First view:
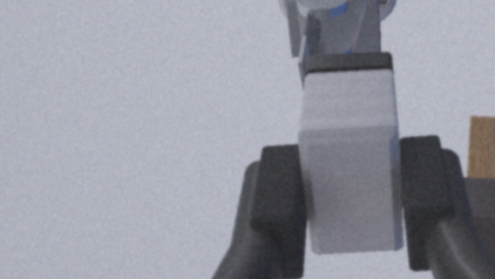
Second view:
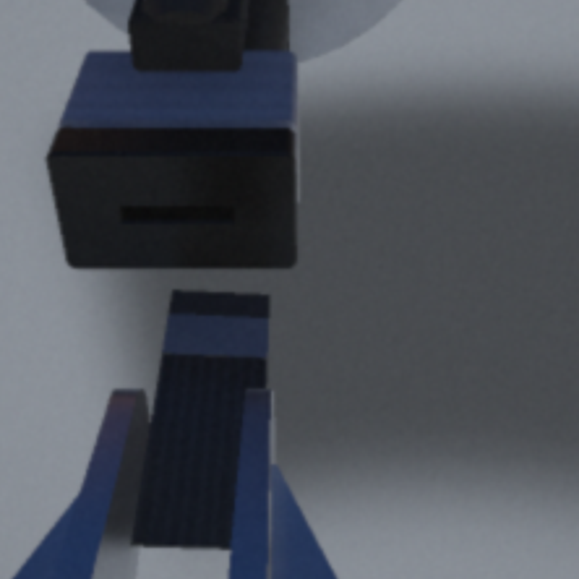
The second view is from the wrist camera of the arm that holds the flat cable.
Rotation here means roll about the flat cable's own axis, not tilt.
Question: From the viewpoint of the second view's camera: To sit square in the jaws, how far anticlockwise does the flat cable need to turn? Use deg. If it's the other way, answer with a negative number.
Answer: 4

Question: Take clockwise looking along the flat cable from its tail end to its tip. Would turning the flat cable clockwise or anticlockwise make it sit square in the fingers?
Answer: Anticlockwise

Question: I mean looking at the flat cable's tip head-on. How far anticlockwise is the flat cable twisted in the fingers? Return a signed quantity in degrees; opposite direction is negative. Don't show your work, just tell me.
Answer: 4
